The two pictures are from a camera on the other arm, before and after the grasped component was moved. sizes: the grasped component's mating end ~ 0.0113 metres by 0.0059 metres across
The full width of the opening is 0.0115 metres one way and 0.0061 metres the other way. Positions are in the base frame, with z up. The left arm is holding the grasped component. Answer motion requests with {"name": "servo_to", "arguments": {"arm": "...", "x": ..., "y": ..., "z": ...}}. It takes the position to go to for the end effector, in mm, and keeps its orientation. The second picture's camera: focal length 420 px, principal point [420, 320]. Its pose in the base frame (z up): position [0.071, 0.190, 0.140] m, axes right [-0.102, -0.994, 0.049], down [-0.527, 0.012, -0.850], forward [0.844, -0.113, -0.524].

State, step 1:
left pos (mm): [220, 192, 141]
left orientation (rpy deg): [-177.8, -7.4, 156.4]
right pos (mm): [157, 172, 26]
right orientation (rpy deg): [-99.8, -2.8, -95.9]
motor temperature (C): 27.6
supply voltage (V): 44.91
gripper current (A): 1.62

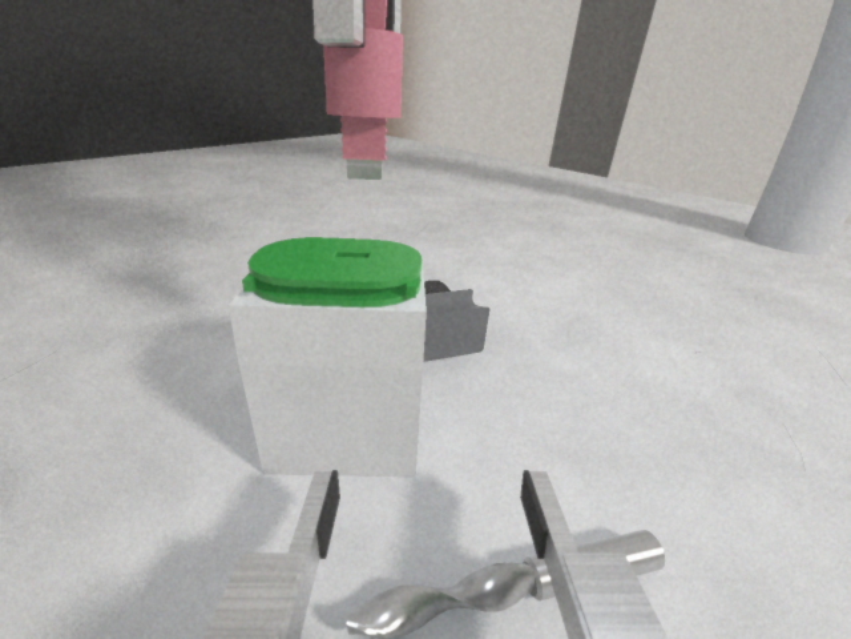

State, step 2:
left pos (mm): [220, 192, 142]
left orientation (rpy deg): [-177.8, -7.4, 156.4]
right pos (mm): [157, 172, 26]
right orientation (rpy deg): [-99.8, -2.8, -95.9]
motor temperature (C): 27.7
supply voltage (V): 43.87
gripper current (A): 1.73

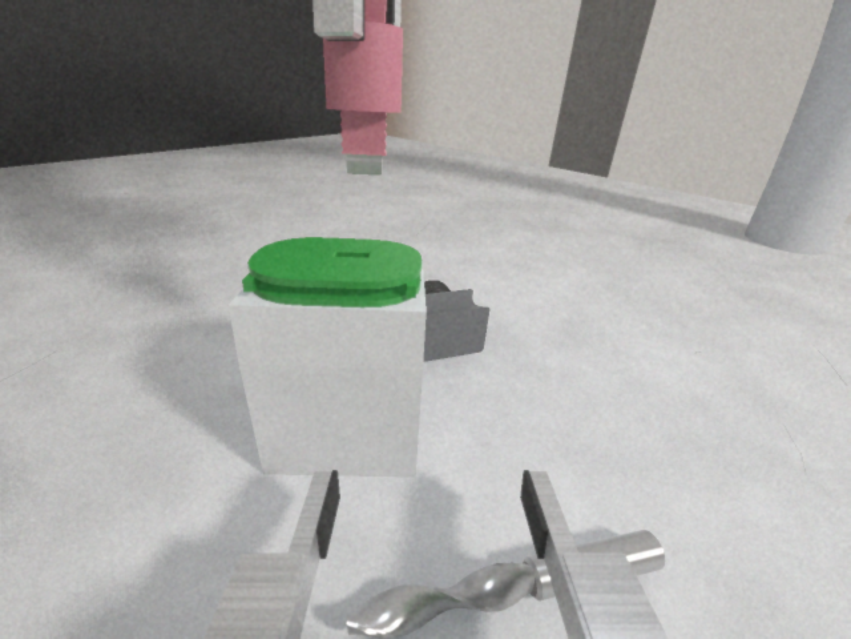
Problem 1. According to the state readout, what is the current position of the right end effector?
[157, 172, 26]
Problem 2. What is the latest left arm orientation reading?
[-177.8, -7.4, 156.4]
